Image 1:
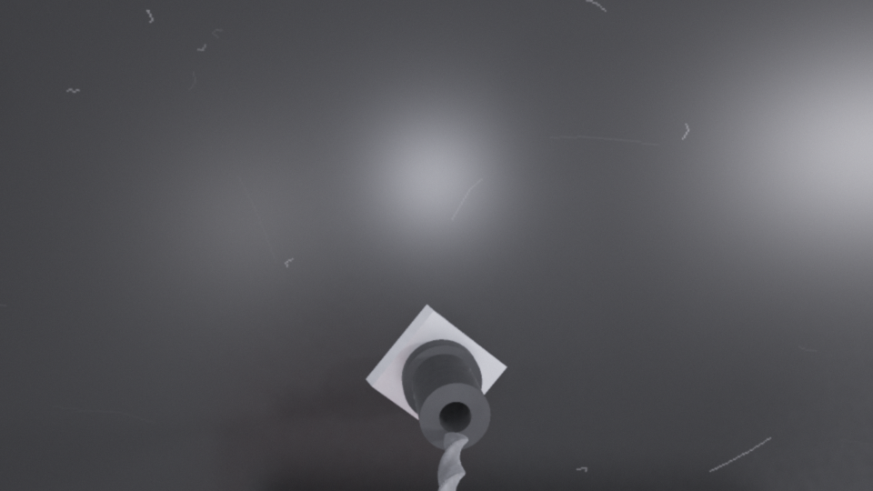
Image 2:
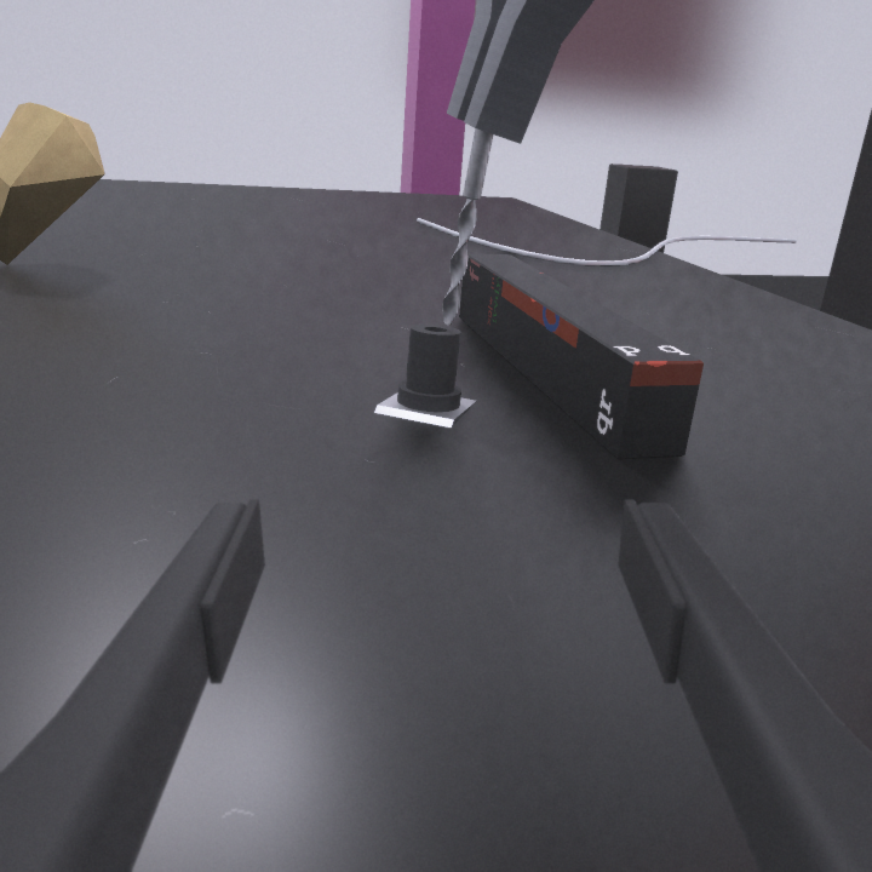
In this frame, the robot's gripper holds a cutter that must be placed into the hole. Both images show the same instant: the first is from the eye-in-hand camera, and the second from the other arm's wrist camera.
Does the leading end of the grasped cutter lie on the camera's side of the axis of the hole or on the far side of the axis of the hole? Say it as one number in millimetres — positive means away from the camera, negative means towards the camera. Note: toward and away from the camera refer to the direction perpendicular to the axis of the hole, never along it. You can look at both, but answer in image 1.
+3.0

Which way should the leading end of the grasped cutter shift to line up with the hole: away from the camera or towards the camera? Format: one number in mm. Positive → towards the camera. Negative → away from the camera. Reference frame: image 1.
+3.0

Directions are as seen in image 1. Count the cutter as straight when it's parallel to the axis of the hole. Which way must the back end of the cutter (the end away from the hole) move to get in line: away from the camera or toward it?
Away from the camera

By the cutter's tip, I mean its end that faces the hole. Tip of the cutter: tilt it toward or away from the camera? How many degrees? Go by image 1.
Toward, 4°

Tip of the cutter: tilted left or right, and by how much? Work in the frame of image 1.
Right by 12°

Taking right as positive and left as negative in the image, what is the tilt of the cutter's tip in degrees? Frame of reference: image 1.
12°

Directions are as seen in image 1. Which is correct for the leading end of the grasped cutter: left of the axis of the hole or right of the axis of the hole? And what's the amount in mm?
1.2 mm left

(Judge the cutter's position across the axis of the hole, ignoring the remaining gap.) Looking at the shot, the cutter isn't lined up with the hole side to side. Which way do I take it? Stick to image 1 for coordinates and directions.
Right
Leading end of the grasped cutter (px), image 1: [456, 437]
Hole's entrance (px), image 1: [455, 417]
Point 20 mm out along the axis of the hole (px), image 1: [474, 469]
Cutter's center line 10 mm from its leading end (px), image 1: [452, 464]
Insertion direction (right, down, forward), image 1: [-0.13, -0.16, 0.98]
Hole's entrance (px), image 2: [435, 329]
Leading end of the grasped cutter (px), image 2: [447, 321]
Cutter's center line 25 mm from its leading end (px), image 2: [463, 237]
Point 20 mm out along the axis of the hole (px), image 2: [442, 258]
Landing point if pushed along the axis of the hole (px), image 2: [446, 329]
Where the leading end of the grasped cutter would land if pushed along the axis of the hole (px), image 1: [454, 432]
